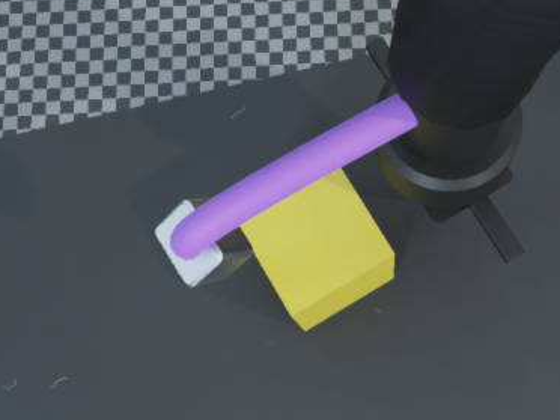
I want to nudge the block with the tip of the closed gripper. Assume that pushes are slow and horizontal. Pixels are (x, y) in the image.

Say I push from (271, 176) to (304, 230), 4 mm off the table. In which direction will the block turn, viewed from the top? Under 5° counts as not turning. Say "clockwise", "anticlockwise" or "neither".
neither
